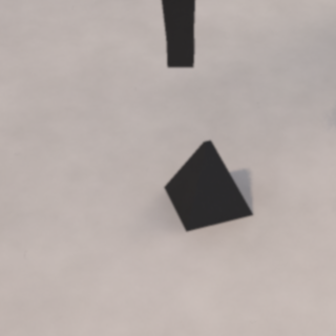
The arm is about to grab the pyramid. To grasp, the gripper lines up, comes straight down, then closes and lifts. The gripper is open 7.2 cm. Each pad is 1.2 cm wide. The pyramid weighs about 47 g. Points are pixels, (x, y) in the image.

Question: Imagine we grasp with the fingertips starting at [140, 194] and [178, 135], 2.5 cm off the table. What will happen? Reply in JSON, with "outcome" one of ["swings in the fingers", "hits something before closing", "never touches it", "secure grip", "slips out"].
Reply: {"outcome": "never touches it"}
